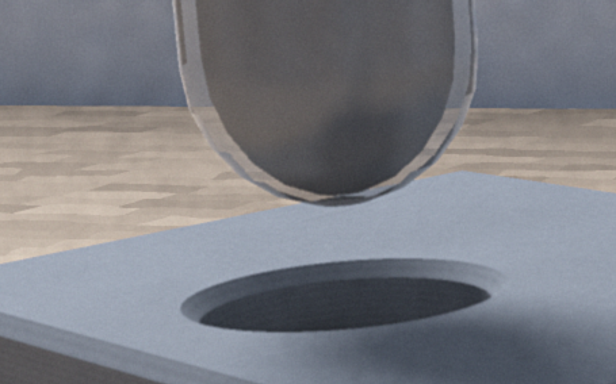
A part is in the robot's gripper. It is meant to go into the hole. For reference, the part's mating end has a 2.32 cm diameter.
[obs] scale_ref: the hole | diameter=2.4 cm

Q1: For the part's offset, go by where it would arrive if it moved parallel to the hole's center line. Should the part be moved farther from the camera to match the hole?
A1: Yes

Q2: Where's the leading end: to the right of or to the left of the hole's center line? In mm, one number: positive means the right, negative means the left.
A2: 0

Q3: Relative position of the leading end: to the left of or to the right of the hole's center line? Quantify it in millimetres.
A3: 0 mm
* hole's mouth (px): (344, 293)
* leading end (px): (341, 201)
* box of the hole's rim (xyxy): [198, 261, 490, 328]
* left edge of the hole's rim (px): (197, 306)
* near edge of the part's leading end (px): (342, 206)
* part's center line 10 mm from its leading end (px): (330, 74)
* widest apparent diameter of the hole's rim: 293 px
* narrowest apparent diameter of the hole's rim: 61 px
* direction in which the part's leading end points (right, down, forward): [0.06, 0.97, 0.25]
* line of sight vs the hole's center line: 77.9 degrees
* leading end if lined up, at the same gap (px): (335, 190)
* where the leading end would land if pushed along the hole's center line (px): (351, 306)
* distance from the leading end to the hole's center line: 5 mm
